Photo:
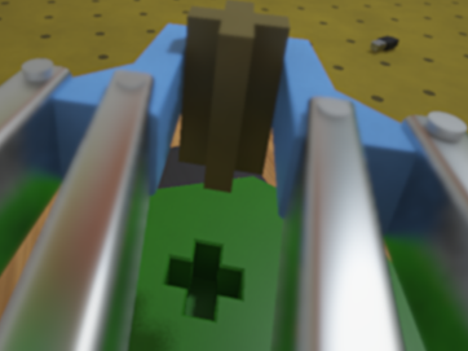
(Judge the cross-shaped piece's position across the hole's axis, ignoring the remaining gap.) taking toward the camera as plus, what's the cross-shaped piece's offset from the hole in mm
+0.7 mm
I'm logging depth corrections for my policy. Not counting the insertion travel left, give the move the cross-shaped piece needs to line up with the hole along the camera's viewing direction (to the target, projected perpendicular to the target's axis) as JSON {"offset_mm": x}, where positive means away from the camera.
{"offset_mm": 0.7}
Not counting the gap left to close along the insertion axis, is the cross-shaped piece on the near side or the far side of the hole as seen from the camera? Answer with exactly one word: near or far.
near
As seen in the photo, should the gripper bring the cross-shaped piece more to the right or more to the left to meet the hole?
It should bring it more to the left.
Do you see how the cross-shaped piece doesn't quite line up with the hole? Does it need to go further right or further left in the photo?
It needs to go further left.
